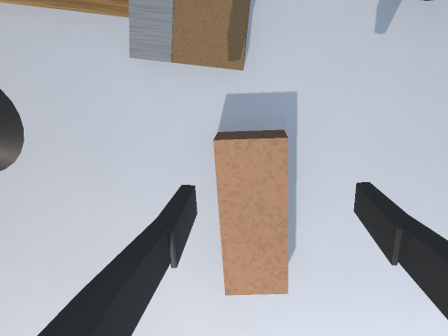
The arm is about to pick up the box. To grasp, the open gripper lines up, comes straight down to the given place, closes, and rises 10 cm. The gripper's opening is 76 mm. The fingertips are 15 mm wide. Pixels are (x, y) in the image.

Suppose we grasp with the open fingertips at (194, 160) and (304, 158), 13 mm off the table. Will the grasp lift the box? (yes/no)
yes
